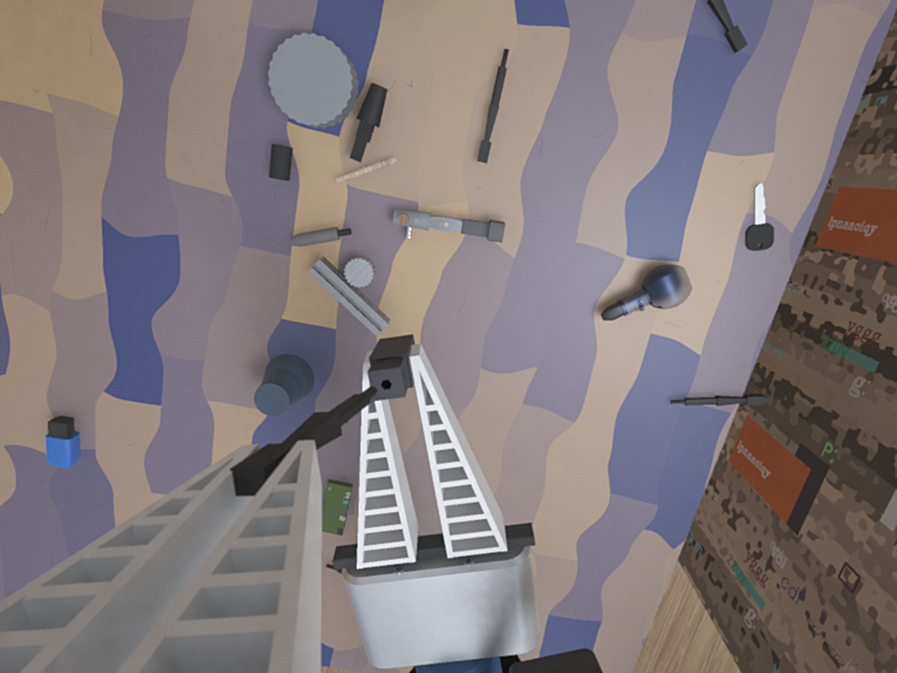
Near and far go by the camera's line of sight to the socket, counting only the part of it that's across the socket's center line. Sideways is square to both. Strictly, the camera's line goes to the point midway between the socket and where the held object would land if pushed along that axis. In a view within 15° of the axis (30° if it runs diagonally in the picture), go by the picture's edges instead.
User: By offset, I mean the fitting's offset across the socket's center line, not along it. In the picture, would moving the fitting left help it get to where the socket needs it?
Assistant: No
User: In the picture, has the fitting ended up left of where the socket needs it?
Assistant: Yes
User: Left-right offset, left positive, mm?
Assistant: 3.6 mm
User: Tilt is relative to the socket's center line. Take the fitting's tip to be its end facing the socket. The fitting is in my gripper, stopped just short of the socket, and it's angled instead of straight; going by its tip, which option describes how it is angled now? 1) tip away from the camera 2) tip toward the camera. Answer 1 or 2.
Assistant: 1
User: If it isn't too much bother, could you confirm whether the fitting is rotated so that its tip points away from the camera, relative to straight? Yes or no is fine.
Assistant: Yes
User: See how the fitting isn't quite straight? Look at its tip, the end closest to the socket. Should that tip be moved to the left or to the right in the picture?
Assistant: Left
